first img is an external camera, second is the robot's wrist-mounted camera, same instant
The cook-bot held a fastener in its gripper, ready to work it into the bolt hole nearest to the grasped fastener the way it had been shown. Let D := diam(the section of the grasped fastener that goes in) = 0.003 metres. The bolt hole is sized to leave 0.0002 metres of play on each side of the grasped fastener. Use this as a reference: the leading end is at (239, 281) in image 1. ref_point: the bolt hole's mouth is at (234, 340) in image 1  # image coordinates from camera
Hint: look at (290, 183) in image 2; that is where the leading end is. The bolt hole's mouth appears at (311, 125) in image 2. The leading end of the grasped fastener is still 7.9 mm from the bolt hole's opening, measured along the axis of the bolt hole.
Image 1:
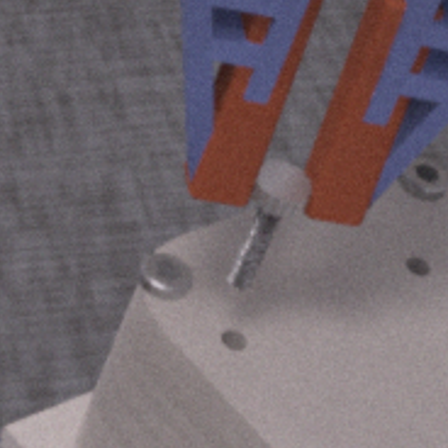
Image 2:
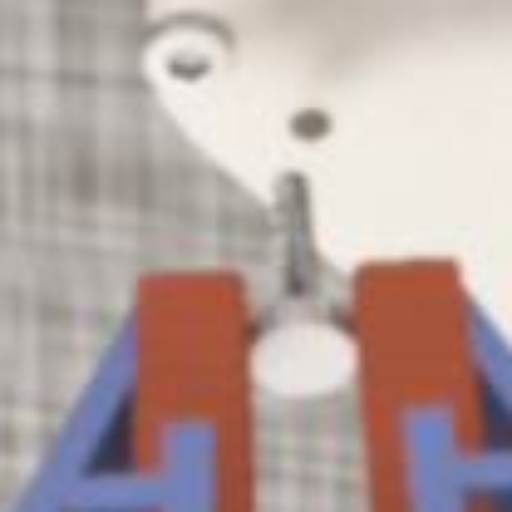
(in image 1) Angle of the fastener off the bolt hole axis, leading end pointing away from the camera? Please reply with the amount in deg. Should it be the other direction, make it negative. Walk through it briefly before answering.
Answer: If it were straight, the fastener would be seen about 49° from end-on
It's seen about 50° from end-on
Its rear end leans 50 - 49 = 1° further from the camera, so its leading end points nearer to the camera
Answer: -1
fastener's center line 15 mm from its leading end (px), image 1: (278, 192)
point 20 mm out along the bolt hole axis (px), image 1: (285, 222)
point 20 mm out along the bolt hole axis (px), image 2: (324, 326)
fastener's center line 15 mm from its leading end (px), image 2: (301, 340)
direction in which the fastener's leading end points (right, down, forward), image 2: [-0.05, -0.73, 0.69]
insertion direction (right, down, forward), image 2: [-0.04, -0.73, 0.69]
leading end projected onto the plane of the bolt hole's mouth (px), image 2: (285, 107)
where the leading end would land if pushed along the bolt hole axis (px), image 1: (219, 327)
